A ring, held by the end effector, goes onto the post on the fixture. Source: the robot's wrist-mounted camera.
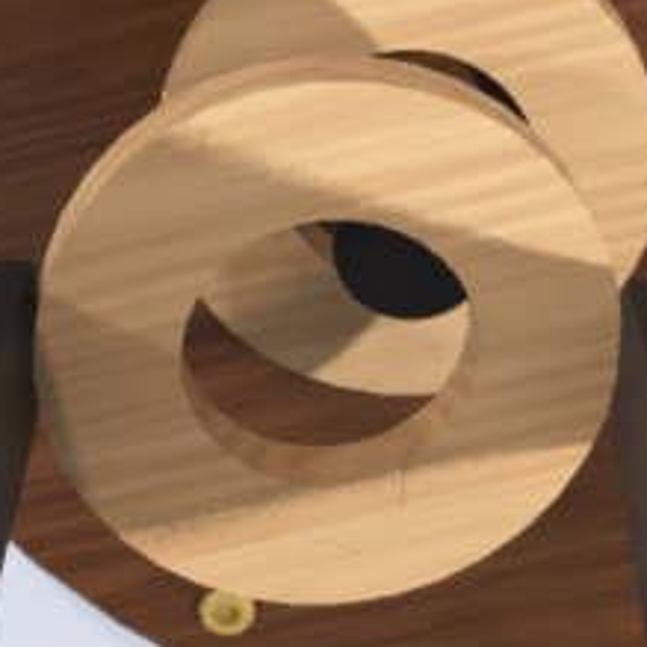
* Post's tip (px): (411, 250)
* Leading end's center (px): (324, 320)
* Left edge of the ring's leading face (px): (37, 335)
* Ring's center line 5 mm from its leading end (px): (331, 354)
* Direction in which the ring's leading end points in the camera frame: [-0.10, -0.38, 0.92]
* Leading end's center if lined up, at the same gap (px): (413, 292)
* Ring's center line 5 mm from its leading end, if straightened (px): (323, 354)
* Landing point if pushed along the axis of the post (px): (326, 276)
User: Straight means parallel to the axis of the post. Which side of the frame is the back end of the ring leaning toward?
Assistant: Right
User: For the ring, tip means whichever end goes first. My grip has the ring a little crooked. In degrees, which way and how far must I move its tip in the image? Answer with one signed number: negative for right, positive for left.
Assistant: -6°
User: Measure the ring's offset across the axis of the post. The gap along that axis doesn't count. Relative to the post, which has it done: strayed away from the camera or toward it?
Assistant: away
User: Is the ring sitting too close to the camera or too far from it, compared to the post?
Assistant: Too far
